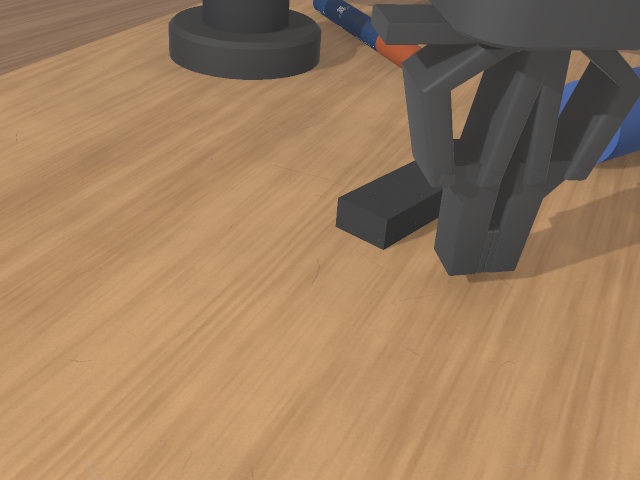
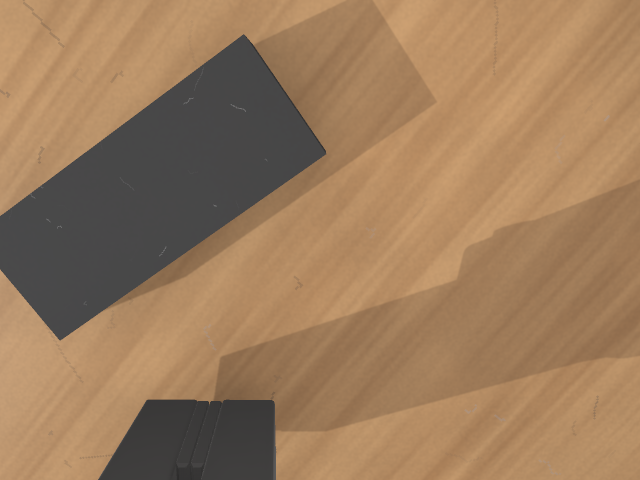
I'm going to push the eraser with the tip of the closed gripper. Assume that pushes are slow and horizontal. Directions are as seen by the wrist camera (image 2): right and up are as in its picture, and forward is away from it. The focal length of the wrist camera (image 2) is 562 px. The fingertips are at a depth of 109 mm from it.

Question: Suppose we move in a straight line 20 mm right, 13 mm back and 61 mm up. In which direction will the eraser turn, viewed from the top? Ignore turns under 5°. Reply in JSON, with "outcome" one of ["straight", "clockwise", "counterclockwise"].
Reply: {"outcome": "counterclockwise"}

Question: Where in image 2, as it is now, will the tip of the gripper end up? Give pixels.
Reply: [315, 105]

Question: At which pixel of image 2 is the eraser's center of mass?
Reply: [157, 191]

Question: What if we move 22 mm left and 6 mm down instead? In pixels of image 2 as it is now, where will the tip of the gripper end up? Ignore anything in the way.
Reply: [98, 467]

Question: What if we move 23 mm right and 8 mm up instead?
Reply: [331, 395]
